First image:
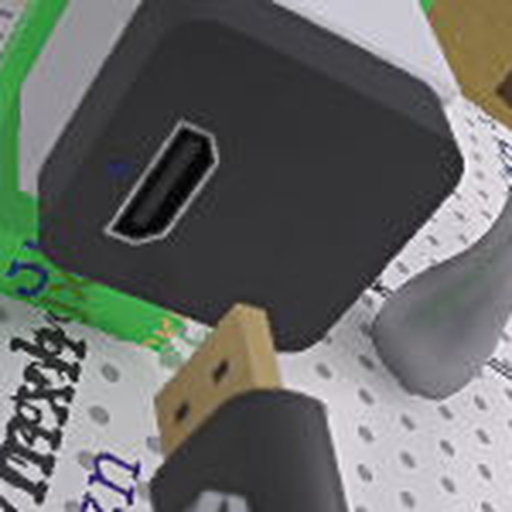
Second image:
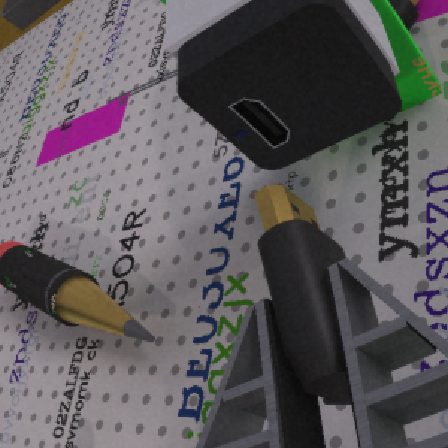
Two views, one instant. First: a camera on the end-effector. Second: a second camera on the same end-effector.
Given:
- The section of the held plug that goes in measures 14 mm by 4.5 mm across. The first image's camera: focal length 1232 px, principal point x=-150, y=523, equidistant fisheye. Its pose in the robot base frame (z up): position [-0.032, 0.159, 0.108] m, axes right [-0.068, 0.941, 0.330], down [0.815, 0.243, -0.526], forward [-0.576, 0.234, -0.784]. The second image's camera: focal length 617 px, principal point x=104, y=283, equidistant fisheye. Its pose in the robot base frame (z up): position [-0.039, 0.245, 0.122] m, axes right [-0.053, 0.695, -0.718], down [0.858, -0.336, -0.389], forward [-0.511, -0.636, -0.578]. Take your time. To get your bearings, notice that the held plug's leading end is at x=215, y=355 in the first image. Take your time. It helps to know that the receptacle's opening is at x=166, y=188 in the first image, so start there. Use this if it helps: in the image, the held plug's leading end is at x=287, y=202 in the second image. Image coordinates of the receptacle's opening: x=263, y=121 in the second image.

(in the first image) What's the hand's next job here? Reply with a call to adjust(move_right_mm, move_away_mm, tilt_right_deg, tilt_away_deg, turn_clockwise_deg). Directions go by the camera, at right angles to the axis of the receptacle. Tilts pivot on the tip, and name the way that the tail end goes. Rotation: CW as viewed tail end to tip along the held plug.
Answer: adjust(-2.6, -1.9, -5, -9, 2)

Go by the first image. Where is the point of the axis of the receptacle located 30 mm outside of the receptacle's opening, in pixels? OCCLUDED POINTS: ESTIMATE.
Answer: x=190, y=425

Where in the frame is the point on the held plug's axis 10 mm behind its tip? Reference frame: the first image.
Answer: x=235, y=456

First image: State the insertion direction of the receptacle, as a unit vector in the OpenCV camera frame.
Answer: [0.11, -0.80, 0.59]

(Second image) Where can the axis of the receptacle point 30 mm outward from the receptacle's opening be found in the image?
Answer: x=275, y=254

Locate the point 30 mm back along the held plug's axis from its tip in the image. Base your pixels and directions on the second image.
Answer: x=335, y=364

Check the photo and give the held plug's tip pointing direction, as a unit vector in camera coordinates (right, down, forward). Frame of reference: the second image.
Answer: [-0.08, -0.84, 0.53]

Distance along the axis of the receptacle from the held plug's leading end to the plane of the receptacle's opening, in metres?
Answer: 0.021 m

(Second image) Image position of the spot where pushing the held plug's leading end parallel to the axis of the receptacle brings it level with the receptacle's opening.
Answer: x=277, y=115

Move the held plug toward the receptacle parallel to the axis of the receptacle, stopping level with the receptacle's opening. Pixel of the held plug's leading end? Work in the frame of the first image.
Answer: x=195, y=201

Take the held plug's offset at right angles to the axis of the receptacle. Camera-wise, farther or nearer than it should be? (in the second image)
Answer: Nearer

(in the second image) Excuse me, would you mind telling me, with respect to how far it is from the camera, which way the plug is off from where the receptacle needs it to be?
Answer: Too near the camera
